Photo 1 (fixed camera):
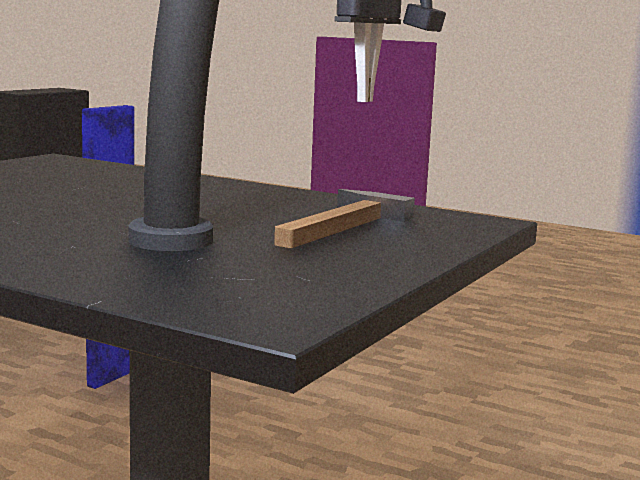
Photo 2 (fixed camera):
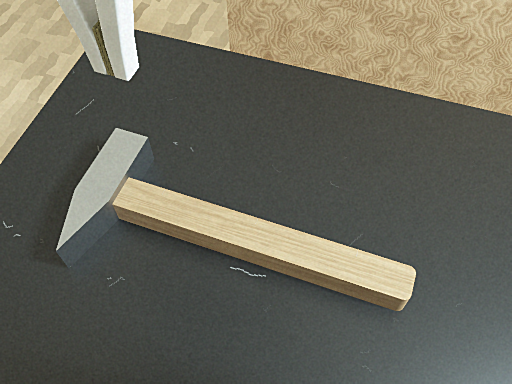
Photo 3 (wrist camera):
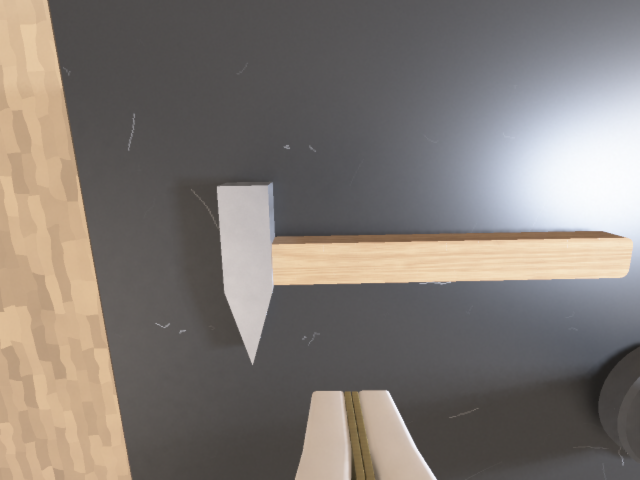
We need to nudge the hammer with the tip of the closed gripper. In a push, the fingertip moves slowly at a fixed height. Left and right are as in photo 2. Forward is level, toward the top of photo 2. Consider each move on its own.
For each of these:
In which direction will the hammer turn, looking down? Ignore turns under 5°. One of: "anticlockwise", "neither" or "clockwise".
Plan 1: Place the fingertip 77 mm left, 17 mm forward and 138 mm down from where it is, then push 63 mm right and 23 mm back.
anticlockwise
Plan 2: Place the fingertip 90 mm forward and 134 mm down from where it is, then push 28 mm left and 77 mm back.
neither
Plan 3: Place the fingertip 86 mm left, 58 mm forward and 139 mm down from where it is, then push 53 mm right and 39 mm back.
neither
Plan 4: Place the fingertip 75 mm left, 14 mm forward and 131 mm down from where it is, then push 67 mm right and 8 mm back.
anticlockwise
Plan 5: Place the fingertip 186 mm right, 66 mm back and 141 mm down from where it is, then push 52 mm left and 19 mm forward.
neither
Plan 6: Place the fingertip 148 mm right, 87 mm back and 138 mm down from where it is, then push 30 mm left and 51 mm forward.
anticlockwise
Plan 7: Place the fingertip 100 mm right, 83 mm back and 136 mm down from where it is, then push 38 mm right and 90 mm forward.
anticlockwise
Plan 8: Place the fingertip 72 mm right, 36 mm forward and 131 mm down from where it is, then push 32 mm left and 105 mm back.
clockwise
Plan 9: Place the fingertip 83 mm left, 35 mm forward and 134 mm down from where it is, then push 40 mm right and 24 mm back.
anticlockwise
